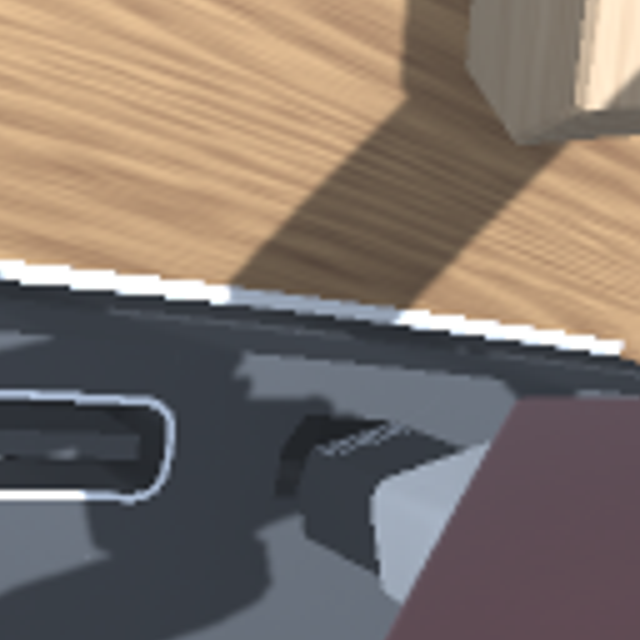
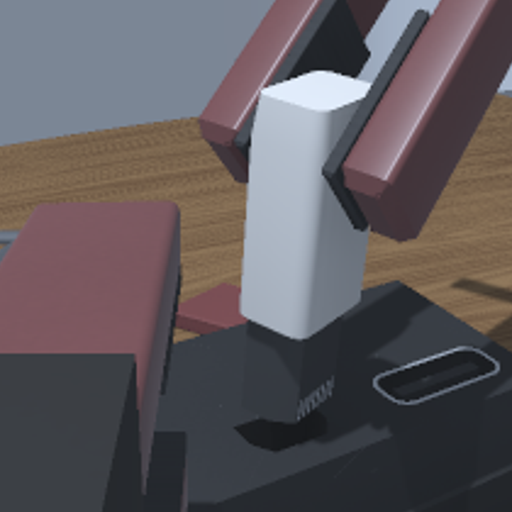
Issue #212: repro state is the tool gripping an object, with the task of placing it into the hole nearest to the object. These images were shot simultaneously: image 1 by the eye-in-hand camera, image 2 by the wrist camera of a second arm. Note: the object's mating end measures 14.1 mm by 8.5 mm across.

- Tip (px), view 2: [291, 399]
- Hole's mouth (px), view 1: [339, 458]
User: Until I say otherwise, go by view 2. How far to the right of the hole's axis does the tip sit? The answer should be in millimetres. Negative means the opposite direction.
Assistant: 0
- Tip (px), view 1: [356, 474]
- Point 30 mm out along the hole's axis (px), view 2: [299, 253]
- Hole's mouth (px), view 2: [286, 428]
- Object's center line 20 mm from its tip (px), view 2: [303, 285]
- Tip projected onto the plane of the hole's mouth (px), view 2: [289, 425]
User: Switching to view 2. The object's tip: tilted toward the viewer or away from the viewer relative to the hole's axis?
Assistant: Away
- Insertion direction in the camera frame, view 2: [-0.04, 0.83, 0.56]
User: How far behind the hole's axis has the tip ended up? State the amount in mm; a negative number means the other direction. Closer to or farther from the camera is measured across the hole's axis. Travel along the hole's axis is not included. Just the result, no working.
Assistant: 1
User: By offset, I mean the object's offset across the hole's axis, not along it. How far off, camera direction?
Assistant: 1 mm too far from the camera.
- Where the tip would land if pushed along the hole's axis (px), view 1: [332, 462]
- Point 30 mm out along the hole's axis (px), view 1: [512, 548]
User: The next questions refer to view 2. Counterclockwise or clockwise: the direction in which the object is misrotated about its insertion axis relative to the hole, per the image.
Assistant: counterclockwise
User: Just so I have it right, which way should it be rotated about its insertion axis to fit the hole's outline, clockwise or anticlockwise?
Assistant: Clockwise
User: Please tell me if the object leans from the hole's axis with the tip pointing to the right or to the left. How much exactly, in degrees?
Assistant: 1.3° left
